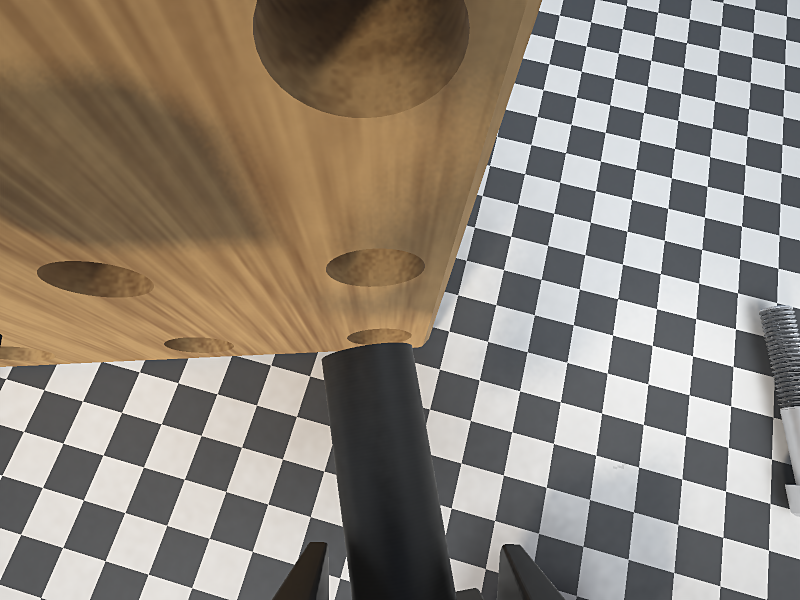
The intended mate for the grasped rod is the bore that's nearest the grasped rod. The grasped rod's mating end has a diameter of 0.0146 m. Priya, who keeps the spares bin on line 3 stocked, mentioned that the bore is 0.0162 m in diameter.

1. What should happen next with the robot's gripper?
Tilt the grasped rod's back end 7° to the left and 3° toward the viewer, pivoting on its tip. Move the grasped rod 2 mm to the right and 2 mm toward the viewer. Then push it straight in.
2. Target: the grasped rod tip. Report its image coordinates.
(367, 353)
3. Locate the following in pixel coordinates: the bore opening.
(375, 269)
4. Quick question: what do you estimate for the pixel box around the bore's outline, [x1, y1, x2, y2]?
[325, 248, 424, 286]
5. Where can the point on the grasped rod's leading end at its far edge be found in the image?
(367, 361)
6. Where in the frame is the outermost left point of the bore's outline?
(326, 271)
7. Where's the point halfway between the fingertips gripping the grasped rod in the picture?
(413, 580)
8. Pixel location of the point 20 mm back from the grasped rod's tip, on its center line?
(387, 484)
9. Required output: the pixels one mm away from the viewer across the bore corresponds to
2.3
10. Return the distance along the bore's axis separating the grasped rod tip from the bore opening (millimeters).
14
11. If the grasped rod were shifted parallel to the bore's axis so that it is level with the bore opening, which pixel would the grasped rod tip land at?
(364, 274)
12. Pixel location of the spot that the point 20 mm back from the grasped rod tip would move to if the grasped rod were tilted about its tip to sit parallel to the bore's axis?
(371, 486)
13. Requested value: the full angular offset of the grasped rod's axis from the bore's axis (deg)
7
